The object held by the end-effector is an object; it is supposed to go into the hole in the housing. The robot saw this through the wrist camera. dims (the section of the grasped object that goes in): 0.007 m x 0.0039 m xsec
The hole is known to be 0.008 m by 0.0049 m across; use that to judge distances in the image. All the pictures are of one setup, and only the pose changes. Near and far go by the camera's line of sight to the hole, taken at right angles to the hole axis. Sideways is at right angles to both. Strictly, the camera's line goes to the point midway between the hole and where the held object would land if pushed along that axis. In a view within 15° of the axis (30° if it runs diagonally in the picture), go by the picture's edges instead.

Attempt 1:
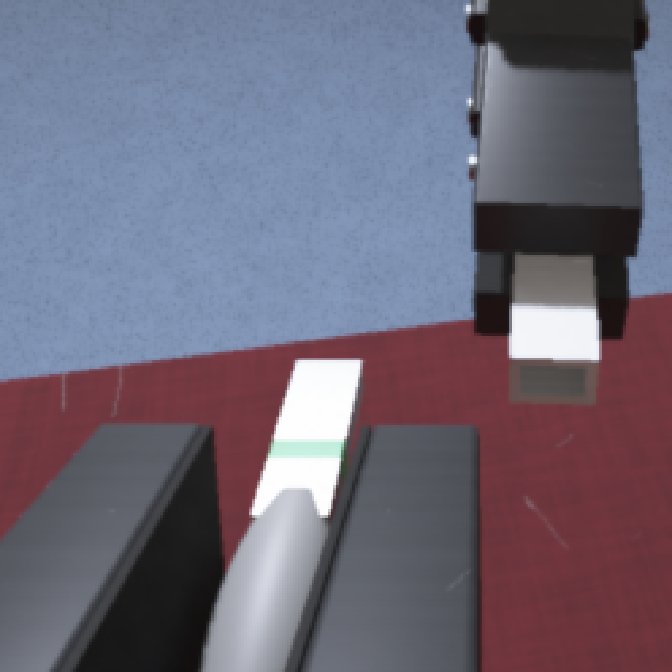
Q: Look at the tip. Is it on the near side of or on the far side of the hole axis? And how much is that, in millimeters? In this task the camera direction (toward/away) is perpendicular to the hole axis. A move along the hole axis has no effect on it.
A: near side, 4.2 mm
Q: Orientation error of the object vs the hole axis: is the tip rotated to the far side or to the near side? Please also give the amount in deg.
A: 0°
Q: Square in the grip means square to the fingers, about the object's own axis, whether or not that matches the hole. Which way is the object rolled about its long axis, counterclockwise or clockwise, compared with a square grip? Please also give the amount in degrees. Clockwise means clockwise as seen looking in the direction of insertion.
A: 0°
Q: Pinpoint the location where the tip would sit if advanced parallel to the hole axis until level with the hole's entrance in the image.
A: (341, 333)
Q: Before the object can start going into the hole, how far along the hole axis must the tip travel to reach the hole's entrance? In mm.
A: 6.4 mm

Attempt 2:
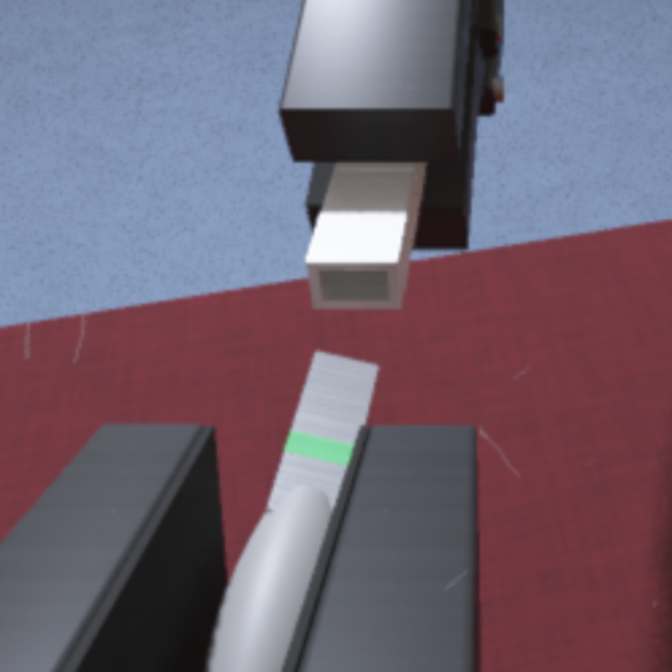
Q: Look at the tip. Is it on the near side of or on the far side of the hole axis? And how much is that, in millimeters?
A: far side, 3.3 mm
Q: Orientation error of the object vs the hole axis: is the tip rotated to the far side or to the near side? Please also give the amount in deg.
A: far side, 1°
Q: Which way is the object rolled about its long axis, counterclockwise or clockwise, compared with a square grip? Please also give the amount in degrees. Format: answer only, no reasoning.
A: clockwise, 17°
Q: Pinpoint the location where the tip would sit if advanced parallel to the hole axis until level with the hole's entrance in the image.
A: (358, 308)
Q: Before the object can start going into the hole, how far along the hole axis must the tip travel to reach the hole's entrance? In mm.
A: 9.7 mm

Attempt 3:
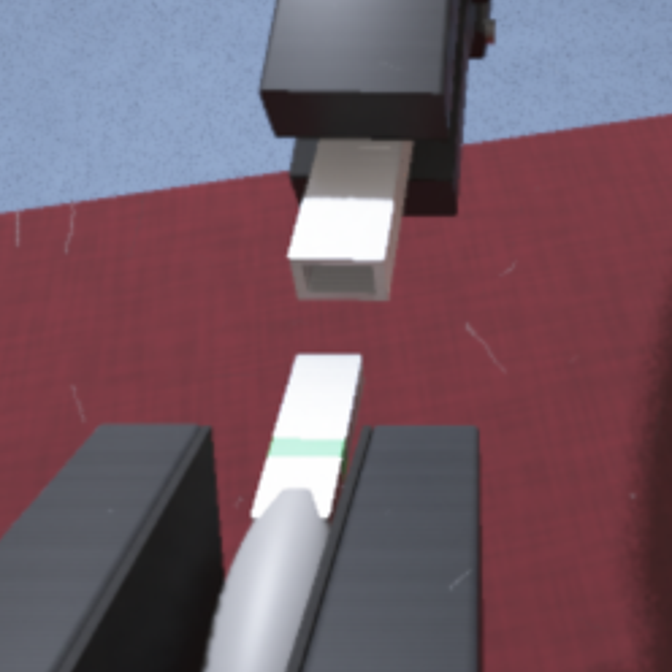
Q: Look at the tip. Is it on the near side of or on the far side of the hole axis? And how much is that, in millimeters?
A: far side, 4.7 mm
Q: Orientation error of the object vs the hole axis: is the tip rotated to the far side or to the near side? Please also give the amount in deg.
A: far side, 8°
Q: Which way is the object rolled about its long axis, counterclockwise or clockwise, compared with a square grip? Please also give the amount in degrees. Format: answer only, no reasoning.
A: 0°
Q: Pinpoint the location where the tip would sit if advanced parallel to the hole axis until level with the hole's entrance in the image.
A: (343, 305)
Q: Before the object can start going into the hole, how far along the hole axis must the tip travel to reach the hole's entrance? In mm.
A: 8.4 mm

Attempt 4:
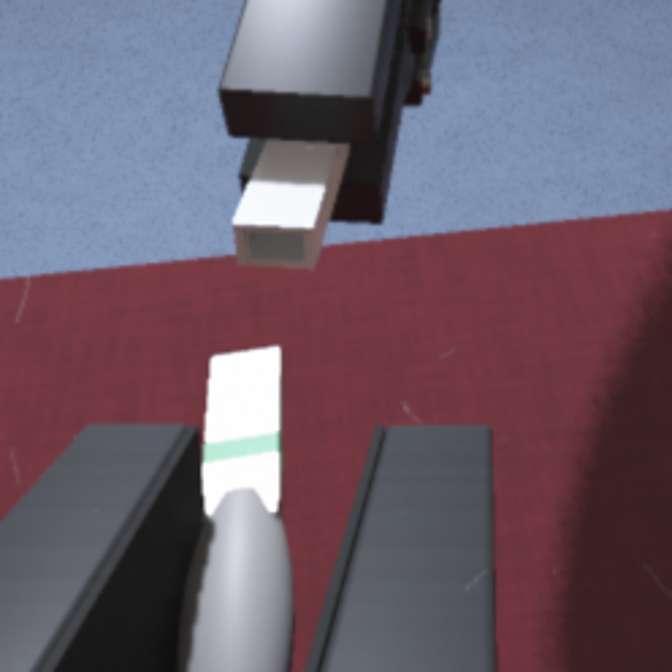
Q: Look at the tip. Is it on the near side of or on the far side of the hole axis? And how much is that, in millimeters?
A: near side, 6.7 mm
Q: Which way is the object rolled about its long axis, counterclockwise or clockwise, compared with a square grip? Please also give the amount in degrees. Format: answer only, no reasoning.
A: 0°
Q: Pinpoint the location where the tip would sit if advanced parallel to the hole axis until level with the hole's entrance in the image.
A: (298, 213)
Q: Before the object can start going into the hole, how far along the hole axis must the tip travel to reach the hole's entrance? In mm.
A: 26.2 mm

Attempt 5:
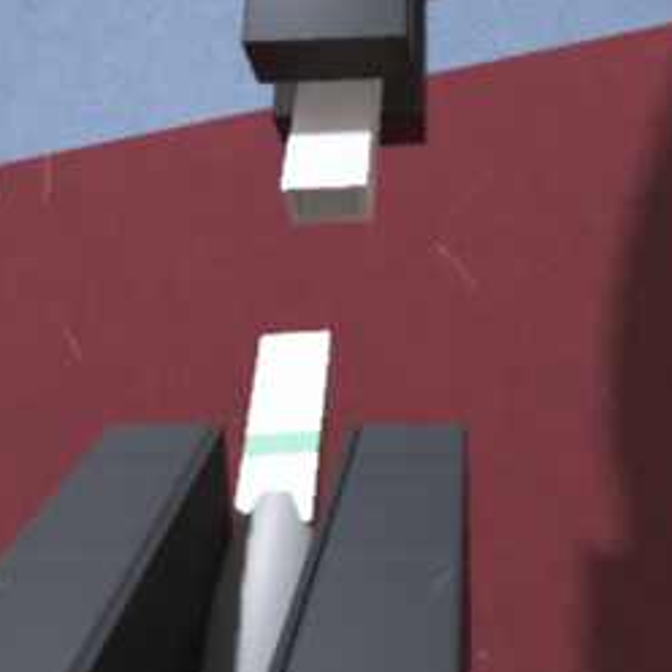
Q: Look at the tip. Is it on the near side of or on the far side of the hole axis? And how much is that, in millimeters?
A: near side, 5.9 mm
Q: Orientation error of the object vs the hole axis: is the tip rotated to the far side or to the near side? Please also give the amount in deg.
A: 0°
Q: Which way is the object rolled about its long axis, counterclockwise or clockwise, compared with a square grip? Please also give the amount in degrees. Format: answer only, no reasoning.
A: counterclockwise, 1°
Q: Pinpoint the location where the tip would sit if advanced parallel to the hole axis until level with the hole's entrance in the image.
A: (320, 173)
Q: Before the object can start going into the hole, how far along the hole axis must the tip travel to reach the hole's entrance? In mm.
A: 24.4 mm

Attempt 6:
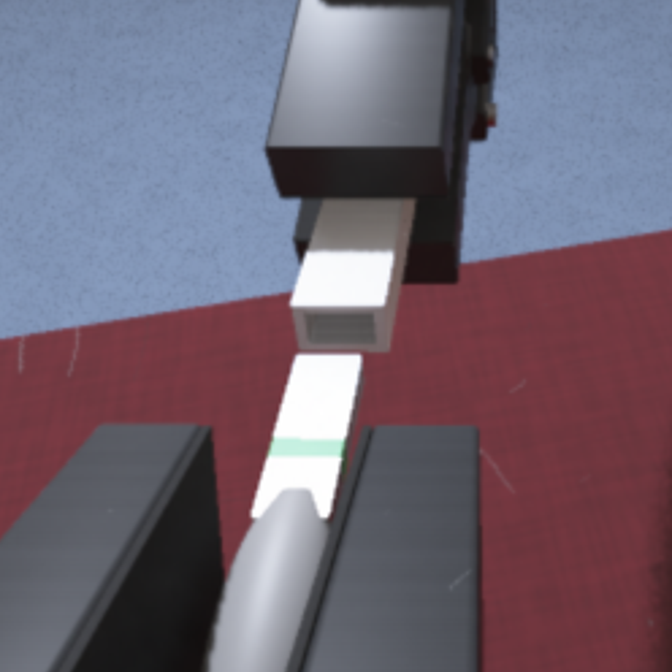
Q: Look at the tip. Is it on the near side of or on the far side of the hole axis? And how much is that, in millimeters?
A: 0.0 mm
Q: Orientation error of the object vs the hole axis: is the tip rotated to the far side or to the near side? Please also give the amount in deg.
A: 0°
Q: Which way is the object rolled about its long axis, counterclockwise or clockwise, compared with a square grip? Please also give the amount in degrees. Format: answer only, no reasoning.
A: 0°
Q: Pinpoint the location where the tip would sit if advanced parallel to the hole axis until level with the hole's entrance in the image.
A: (340, 328)
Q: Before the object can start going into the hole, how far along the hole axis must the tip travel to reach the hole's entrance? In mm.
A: 5.8 mm
